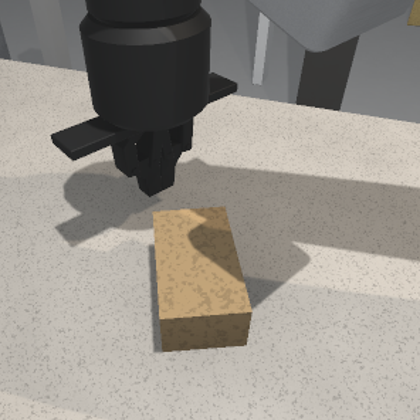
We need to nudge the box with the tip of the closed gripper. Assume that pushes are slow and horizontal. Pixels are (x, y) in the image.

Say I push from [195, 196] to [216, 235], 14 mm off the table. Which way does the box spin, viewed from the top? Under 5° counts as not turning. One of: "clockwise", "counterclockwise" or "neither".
clockwise
